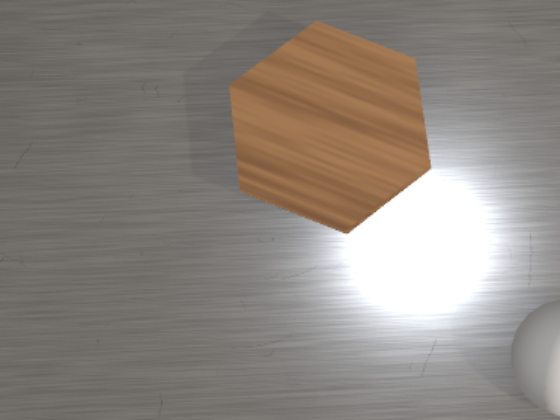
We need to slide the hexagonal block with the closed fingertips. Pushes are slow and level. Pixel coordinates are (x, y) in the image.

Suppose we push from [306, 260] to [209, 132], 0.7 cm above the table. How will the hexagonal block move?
It slides, and turns clockwise by about 25° (seen from above).
